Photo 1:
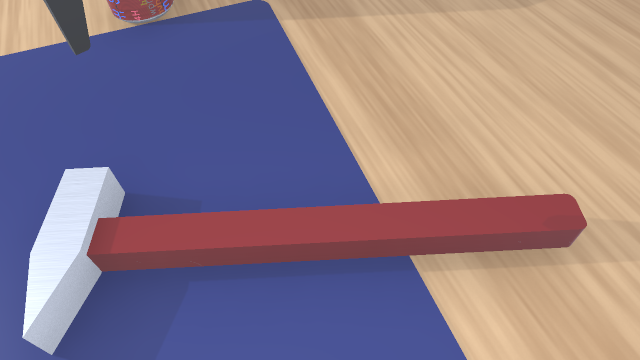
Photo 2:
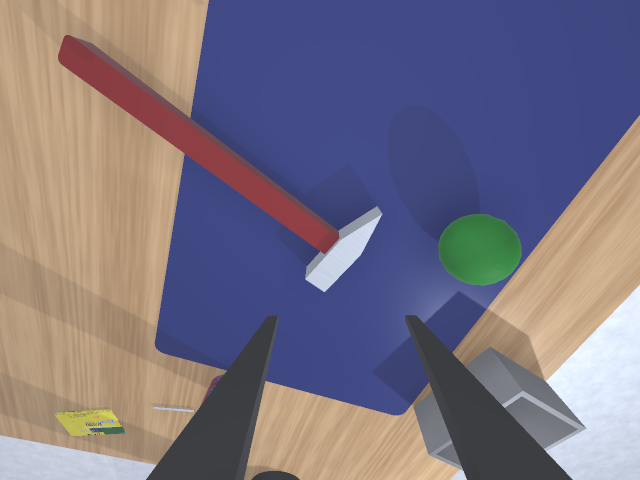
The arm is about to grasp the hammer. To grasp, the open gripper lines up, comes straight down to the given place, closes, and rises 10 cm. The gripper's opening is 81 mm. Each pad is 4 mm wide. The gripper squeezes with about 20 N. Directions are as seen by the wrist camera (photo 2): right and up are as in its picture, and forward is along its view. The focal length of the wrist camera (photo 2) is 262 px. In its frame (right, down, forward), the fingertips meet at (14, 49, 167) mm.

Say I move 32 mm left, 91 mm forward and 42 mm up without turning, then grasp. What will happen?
A finger hits the hammer on the way in.

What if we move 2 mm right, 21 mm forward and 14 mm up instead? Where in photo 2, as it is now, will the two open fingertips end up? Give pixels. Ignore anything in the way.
(285, 288) and (397, 288)

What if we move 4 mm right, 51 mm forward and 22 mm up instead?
(293, 272) and (390, 272)

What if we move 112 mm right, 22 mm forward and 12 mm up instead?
(437, 291) and (550, 291)

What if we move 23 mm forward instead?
(283, 308) and (395, 307)

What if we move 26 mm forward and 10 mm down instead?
(284, 320) and (394, 319)

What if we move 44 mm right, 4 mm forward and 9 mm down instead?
(345, 328) and (470, 328)

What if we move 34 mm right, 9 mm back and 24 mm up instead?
(332, 282) and (466, 281)
